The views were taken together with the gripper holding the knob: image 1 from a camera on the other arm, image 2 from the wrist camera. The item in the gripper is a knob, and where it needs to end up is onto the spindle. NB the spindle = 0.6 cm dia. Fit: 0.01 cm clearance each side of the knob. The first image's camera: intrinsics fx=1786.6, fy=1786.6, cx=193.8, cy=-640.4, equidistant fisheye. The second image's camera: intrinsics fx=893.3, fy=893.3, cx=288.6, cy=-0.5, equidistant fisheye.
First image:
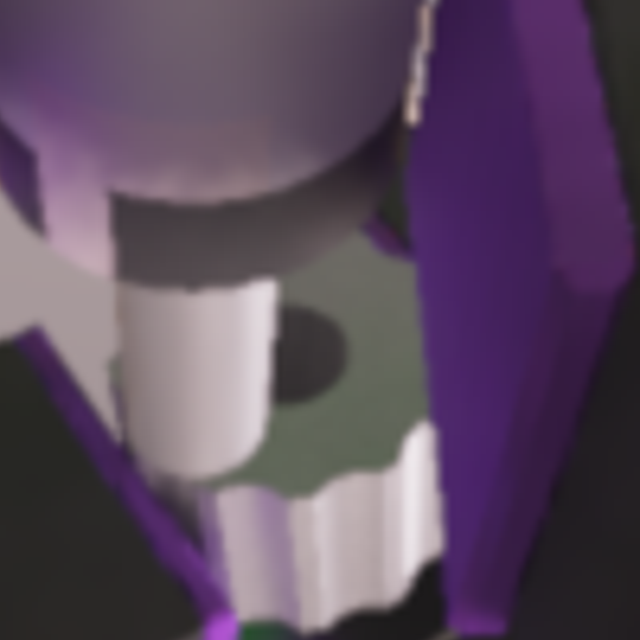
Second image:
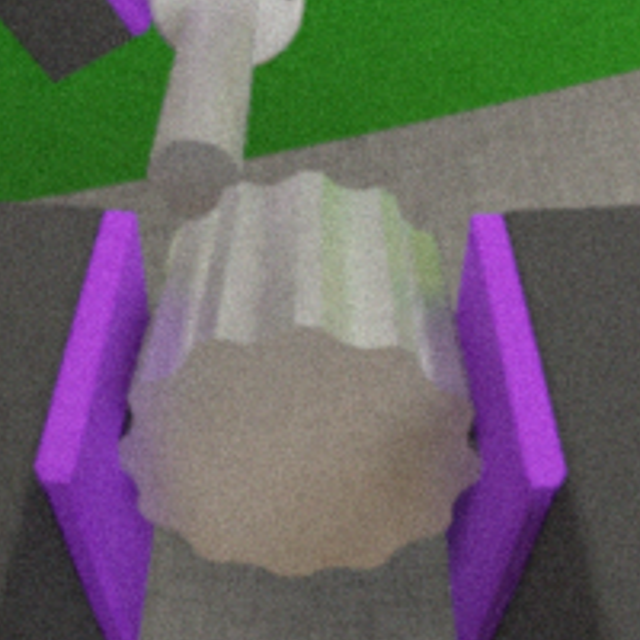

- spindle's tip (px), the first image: [194, 414]
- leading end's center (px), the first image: [284, 354]
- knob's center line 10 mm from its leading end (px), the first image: [293, 456]
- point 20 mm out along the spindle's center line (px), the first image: [194, 557]
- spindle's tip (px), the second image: [193, 177]
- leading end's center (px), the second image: [303, 298]
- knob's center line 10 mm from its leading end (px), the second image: [300, 409]
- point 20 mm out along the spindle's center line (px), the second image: [151, 426]
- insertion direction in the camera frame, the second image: [0.02, -0.44, 0.90]
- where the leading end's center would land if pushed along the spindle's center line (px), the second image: [304, 218]
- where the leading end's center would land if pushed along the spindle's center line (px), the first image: [291, 285]

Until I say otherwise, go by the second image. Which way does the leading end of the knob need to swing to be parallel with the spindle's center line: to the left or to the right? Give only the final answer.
left

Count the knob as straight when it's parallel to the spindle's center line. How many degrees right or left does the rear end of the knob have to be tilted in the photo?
2° right.

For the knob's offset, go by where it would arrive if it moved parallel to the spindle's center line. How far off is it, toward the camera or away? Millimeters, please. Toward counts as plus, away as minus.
-2.6 mm

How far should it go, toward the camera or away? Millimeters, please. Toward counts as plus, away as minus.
+2.6 mm

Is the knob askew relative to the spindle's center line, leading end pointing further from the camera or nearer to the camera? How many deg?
further, 10°

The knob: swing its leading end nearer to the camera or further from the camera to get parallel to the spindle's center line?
nearer
